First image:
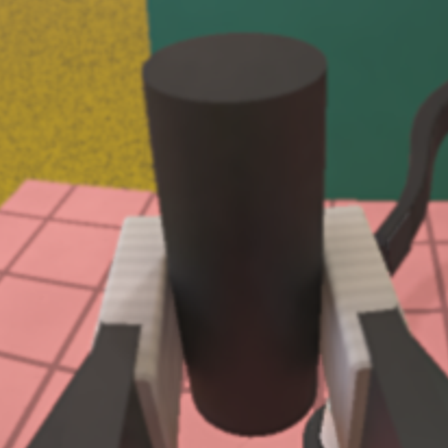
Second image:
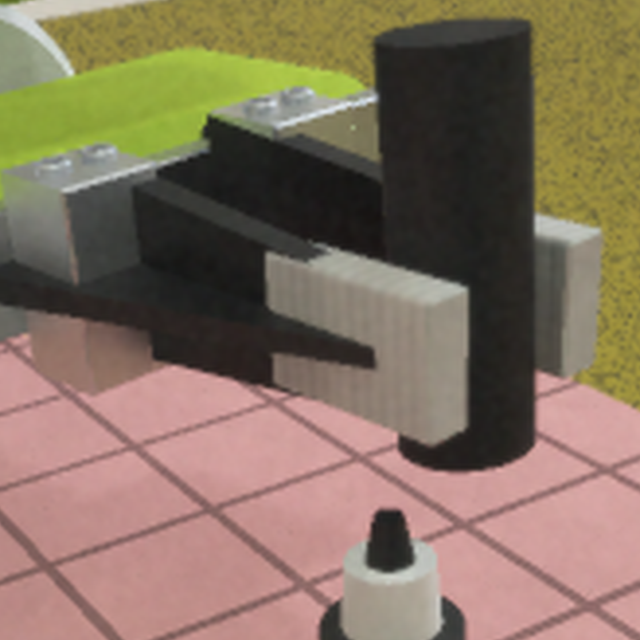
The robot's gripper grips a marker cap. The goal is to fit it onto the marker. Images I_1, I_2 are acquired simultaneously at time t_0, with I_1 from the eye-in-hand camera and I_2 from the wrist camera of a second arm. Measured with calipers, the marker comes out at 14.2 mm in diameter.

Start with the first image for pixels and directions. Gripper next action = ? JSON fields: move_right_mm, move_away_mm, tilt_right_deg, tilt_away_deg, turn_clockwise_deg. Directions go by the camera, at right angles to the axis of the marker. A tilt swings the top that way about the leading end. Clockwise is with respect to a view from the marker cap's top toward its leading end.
{"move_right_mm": 17.8, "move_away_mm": 5.2, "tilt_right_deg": 0, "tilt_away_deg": 3, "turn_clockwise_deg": 0}
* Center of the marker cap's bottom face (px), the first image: (254, 387)
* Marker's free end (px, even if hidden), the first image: (368, 376)
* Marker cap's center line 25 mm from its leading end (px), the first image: (246, 272)
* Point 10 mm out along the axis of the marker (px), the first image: (373, 335)
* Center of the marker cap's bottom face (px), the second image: (466, 444)
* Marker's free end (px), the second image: (388, 515)
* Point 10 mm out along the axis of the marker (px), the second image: (386, 447)
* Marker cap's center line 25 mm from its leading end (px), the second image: (460, 268)
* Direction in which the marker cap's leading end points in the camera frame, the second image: [0.10, 0.84, 0.53]
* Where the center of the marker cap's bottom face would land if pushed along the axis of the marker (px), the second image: (466, 461)
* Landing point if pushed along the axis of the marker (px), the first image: (255, 398)

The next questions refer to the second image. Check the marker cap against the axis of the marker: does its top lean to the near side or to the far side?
Far side

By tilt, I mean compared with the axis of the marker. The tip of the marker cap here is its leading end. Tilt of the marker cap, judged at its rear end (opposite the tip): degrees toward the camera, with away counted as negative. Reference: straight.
-3°
